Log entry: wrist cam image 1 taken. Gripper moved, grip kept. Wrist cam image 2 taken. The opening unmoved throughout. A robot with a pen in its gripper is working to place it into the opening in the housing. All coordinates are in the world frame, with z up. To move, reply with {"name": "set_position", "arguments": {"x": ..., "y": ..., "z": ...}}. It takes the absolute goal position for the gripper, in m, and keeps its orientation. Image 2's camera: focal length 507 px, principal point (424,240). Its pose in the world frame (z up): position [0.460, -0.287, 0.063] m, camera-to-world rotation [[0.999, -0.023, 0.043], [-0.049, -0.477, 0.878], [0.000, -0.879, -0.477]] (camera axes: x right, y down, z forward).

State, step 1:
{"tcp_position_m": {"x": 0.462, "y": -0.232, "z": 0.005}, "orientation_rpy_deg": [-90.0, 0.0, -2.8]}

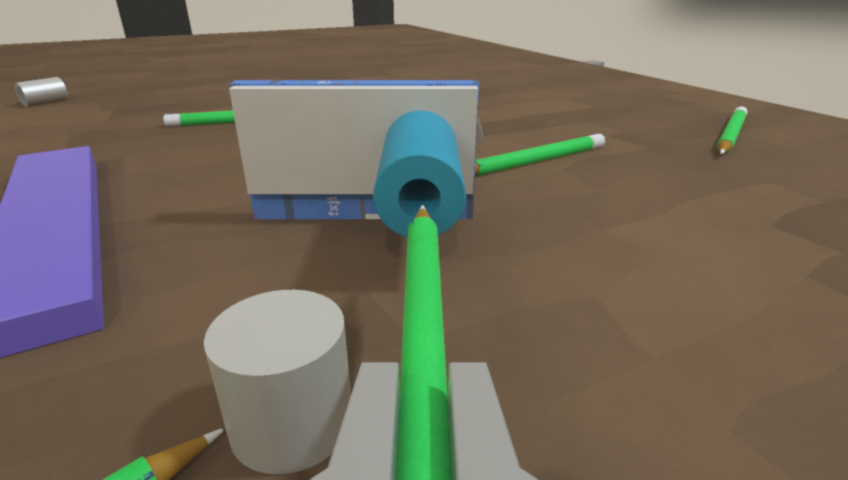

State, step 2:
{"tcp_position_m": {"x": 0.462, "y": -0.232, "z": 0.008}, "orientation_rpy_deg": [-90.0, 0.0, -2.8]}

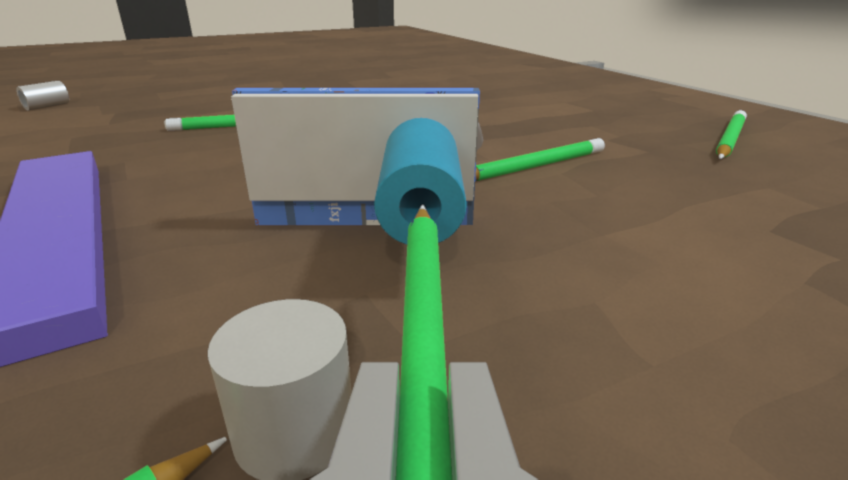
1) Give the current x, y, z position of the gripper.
{"x": 0.462, "y": -0.232, "z": 0.008}
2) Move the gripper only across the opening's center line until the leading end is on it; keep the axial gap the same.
{"name": "set_position", "arguments": {"x": 0.461, "y": -0.232, "z": 0.007}}
